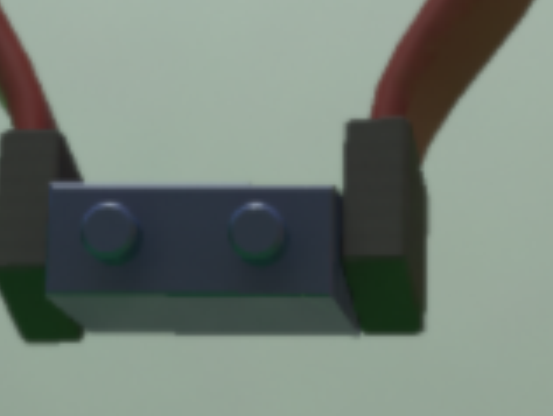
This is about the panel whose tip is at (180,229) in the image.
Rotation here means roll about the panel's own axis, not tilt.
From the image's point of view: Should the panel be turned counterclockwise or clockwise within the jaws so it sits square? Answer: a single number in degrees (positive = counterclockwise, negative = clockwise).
2
